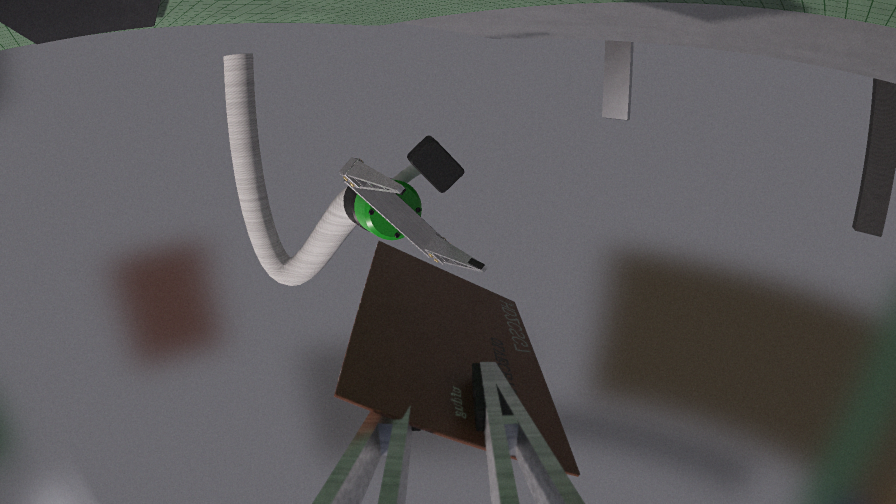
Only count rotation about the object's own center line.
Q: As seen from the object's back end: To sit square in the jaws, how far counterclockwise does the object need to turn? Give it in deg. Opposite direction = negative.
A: 27

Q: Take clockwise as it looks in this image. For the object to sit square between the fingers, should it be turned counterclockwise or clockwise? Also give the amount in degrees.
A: counterclockwise, 27 deg

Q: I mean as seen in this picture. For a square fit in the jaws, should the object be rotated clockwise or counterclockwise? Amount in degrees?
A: counterclockwise, 27 deg
